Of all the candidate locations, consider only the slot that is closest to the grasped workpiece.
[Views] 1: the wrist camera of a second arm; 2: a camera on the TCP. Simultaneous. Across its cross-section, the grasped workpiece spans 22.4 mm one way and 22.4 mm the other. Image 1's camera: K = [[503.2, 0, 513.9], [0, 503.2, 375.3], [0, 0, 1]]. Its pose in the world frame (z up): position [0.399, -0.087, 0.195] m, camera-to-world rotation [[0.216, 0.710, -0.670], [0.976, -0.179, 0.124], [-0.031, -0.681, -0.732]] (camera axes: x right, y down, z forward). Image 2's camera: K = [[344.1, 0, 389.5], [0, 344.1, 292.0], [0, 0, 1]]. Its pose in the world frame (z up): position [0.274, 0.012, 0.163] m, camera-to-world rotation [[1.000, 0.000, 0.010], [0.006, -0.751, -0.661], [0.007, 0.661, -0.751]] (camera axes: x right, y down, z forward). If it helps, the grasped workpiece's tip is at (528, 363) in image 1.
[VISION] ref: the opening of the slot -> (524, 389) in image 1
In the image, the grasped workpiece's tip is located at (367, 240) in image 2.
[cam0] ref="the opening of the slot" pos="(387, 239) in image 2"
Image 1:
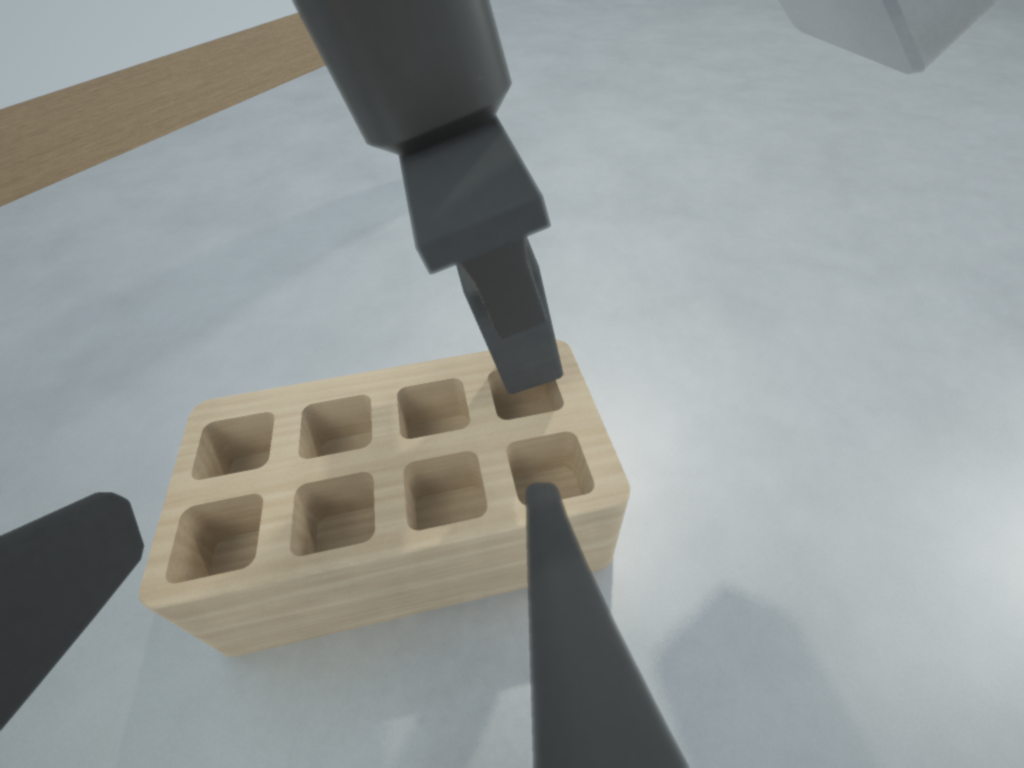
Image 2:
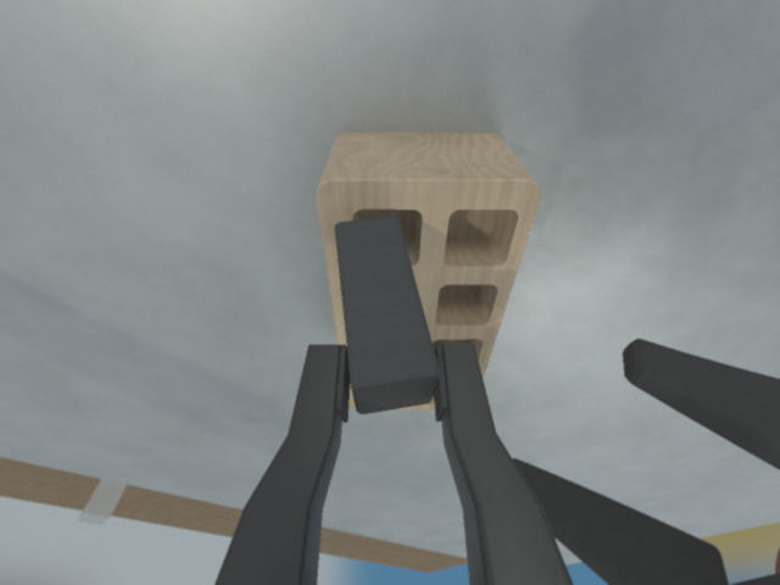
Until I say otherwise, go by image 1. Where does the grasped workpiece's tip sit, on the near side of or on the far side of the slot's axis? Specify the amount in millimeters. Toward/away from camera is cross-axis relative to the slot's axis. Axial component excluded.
7.8 mm to the far side
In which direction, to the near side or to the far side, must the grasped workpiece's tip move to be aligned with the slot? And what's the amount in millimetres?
7.8 mm to the near side
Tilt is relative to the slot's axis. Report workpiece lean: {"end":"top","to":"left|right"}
{"end":"top","to":"left"}
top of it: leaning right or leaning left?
left
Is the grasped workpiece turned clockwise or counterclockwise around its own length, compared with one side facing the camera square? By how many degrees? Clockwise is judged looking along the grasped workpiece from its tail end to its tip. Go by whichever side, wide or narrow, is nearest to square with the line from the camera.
0 degrees
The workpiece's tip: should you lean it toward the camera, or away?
toward
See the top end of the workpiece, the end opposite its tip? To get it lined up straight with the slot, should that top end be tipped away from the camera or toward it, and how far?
Away from the camera, 12 degrees.
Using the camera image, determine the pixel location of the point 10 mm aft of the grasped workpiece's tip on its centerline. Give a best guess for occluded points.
(524, 349)
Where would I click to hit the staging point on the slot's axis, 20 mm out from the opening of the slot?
(523, 352)
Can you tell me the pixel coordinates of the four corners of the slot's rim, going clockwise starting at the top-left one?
(485, 372), (548, 360), (566, 408), (498, 422)
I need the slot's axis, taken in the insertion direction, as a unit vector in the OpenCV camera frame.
[0.03, 0.68, 0.73]
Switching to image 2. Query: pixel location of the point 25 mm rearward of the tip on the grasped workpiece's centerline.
(377, 295)
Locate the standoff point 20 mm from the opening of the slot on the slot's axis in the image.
(387, 271)
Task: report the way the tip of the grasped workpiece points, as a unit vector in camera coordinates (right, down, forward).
[-0.17, -0.79, 0.59]
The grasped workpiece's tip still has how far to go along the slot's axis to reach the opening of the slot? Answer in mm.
6.3 mm
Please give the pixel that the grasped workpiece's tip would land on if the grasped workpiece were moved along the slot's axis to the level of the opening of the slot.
(368, 231)
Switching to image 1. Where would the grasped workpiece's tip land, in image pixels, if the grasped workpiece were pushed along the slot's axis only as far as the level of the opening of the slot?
(529, 374)
